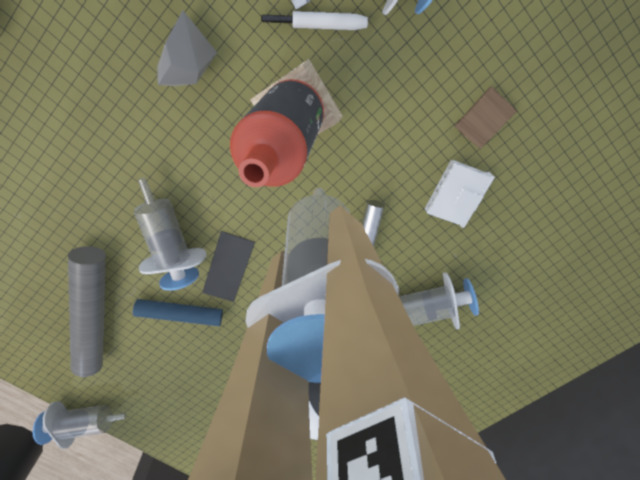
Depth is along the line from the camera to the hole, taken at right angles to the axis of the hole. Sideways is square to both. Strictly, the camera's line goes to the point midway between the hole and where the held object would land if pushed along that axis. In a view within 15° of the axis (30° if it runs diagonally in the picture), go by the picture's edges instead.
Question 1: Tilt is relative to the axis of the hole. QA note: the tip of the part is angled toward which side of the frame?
Left
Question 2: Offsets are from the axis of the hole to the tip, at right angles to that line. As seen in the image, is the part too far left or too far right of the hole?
Too far right
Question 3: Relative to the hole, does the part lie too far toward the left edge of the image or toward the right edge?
It lies too far toward the right edge.
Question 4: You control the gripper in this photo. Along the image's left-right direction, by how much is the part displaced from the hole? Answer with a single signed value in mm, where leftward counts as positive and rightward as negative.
-29 mm
